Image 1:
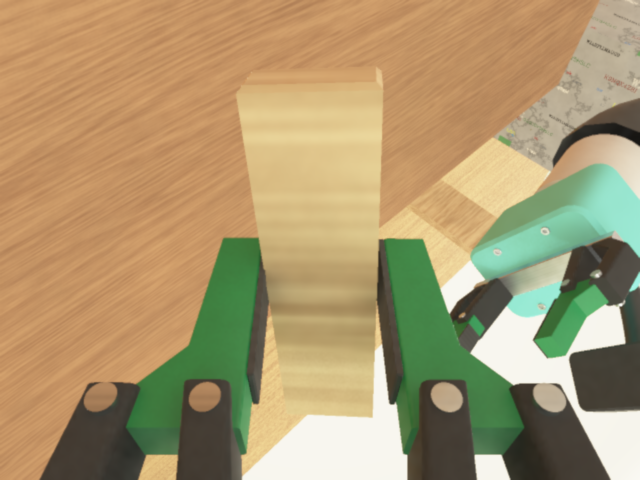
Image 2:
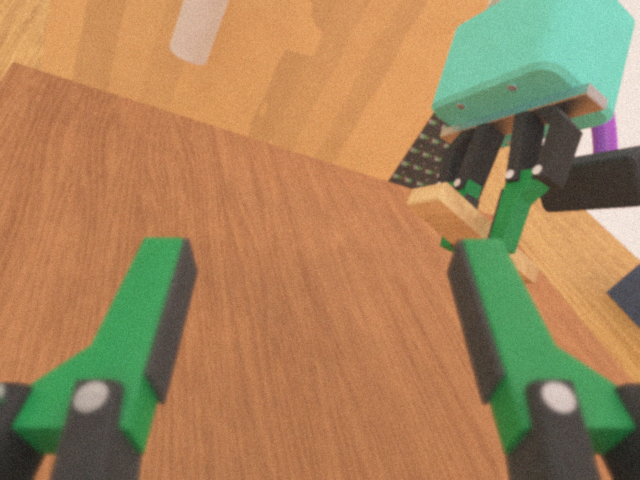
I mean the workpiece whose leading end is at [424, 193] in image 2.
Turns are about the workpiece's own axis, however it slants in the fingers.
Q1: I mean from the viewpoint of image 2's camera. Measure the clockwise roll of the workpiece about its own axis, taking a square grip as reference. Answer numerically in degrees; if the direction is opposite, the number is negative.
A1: -5
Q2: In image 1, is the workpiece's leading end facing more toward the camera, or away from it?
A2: Away
